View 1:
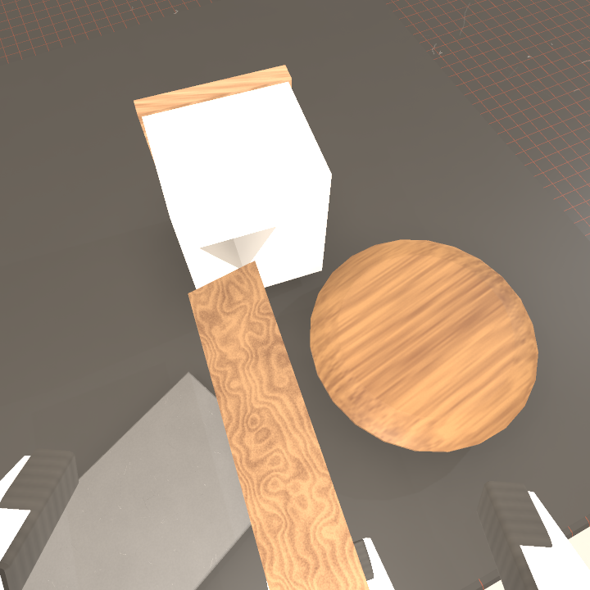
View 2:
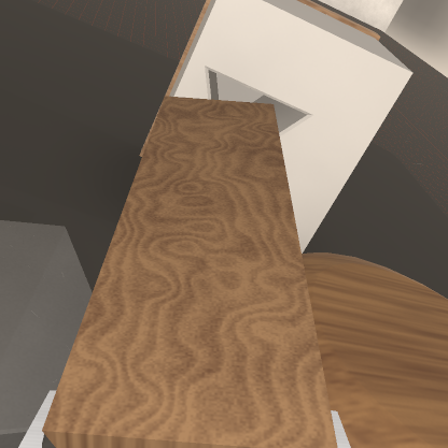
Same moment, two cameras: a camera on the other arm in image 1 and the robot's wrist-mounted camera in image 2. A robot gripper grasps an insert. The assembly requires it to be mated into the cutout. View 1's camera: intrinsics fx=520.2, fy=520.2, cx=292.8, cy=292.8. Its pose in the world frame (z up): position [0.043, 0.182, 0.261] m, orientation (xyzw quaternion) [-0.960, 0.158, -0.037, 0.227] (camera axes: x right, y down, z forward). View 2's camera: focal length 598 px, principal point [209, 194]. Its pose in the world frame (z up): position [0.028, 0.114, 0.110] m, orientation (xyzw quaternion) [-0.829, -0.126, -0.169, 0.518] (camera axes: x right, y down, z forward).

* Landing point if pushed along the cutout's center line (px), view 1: [222, 258]
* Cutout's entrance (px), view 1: [240, 250]
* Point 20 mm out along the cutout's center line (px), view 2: [246, 141]

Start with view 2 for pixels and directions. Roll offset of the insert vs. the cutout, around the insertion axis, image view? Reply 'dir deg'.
ccw 21
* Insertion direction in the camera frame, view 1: [-0.32, -0.85, 0.42]
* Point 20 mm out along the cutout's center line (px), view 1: [253, 286]
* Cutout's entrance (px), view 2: [244, 121]
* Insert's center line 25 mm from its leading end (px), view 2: [214, 160]

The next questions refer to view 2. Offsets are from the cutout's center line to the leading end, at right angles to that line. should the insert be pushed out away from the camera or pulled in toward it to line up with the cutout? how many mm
pushed out away from the camera, 2.0 mm

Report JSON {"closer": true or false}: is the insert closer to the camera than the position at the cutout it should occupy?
{"closer": true}
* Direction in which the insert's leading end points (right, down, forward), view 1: [-0.32, -0.85, 0.42]

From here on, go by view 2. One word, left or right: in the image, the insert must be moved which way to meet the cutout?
right

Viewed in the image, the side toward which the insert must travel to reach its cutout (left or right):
Right
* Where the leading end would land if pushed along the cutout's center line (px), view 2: [217, 115]
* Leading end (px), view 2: [216, 129]

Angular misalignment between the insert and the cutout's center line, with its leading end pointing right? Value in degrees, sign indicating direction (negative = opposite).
0
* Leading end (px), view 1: [230, 284]
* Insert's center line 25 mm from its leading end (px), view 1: [246, 332]

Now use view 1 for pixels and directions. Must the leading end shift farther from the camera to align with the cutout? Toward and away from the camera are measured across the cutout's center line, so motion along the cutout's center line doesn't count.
No

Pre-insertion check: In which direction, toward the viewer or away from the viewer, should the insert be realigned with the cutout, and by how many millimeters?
Toward the viewer, 1.5 mm
